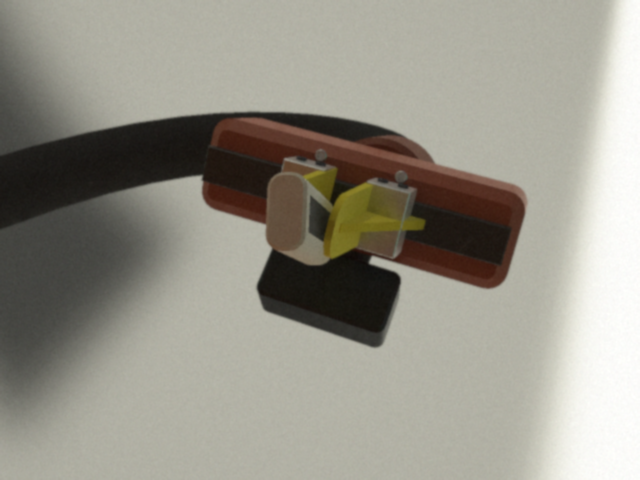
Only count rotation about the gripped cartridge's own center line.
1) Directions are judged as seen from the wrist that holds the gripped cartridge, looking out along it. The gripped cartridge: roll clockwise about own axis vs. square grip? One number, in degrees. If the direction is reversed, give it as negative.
15
